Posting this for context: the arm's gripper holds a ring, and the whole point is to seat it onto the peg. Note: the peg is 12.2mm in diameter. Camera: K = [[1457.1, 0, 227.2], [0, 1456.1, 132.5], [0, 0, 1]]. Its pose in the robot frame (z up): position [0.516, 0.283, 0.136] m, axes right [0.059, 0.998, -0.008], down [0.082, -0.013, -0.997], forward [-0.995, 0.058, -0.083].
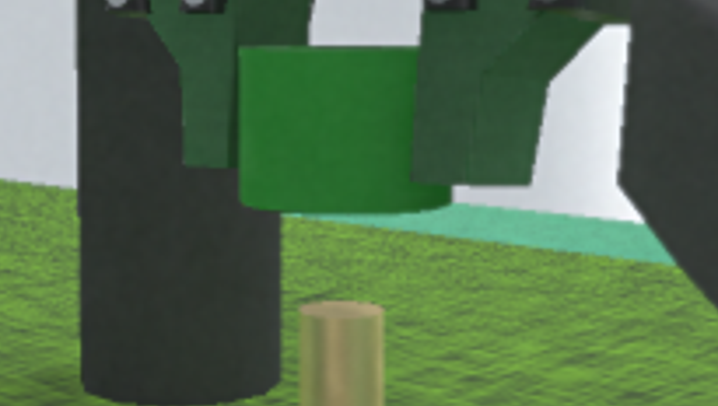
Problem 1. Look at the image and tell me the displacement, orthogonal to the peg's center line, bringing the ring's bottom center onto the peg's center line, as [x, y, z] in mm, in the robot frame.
[0.7, -0.8, 0.0]
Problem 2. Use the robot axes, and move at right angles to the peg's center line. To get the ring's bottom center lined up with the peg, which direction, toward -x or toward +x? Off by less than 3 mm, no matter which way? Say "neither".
neither
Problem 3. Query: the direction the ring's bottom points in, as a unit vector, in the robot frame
[0.00, 0.00, -1.00]
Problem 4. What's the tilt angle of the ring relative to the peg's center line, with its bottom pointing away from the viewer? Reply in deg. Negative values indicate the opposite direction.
0
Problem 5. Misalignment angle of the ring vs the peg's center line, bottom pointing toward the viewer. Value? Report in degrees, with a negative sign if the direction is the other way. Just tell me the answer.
0
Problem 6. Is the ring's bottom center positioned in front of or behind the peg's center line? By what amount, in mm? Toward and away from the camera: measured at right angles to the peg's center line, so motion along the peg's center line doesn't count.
Unclear from this view: probably between 2.0 mm in front and 9.0 mm behind. A closer look or another angle would help.
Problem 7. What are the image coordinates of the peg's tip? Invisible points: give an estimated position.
(341, 309)
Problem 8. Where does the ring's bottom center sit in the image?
(346, 201)
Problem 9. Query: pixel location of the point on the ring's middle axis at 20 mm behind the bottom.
(346, 61)
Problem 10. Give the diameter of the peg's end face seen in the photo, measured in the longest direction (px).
85 px
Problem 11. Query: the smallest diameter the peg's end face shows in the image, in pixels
17 px
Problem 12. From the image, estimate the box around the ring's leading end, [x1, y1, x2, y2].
[240, 188, 453, 216]
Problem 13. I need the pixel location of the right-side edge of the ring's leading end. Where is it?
(453, 202)
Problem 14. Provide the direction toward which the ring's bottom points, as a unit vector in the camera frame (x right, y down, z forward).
[0.00, 1.00, 0.09]
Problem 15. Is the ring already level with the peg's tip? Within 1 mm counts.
No
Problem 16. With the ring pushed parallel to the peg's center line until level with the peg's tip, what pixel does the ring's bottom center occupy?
(346, 308)
